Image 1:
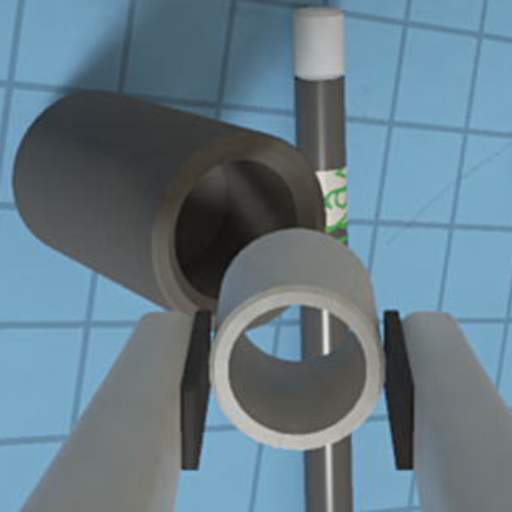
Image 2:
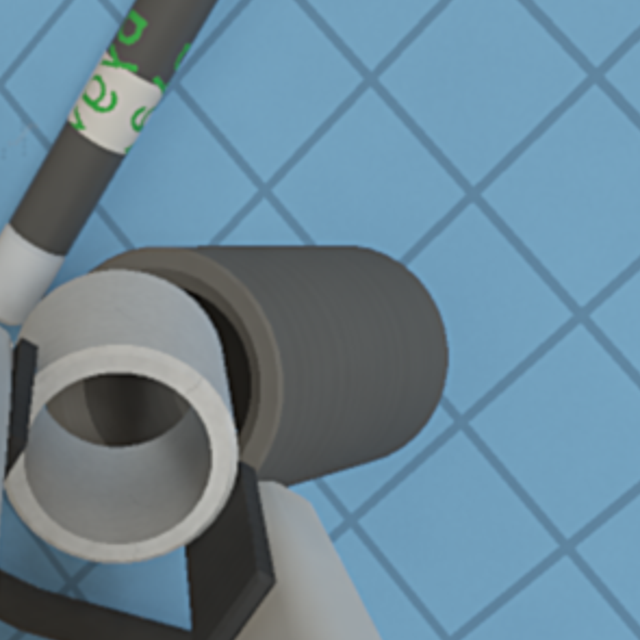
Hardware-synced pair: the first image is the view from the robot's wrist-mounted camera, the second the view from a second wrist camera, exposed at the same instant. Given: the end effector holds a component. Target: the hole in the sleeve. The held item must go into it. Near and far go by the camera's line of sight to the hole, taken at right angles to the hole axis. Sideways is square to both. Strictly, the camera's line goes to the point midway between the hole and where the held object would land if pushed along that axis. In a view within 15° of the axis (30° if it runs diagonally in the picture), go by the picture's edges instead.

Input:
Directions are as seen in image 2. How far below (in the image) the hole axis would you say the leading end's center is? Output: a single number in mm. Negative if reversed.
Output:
-1.8
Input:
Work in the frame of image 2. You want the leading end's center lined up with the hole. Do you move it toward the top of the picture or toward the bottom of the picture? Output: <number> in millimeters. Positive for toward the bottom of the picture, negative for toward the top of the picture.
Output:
1.8
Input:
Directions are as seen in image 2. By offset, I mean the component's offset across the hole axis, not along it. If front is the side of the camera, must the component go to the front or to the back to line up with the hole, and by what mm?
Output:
To the back, 5.6 mm.
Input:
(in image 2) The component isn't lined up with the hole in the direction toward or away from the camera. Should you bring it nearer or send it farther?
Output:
Farther
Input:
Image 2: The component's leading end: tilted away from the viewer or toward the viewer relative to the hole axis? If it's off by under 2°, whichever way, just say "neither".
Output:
away
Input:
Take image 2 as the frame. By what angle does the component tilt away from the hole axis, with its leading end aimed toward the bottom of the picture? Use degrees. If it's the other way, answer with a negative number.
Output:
-21
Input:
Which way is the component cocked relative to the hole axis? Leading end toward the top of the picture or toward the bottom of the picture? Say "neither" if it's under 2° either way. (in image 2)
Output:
up
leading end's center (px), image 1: [297, 303]
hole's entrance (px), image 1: [244, 233]
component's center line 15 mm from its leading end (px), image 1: [297, 349]
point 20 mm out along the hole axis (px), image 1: [325, 265]
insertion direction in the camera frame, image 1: [-0.56, -0.11, 0.82]
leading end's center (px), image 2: [117, 371]
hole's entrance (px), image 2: [156, 383]
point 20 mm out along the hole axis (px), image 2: [56, 398]
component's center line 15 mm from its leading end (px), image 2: [118, 432]
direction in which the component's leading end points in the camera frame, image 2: [0.00, -0.39, 0.92]
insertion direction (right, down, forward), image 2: [0.50, -0.09, 0.86]
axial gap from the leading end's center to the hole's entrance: 17.2 mm
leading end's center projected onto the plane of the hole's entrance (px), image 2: [200, 360]
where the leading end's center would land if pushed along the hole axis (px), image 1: [229, 272]
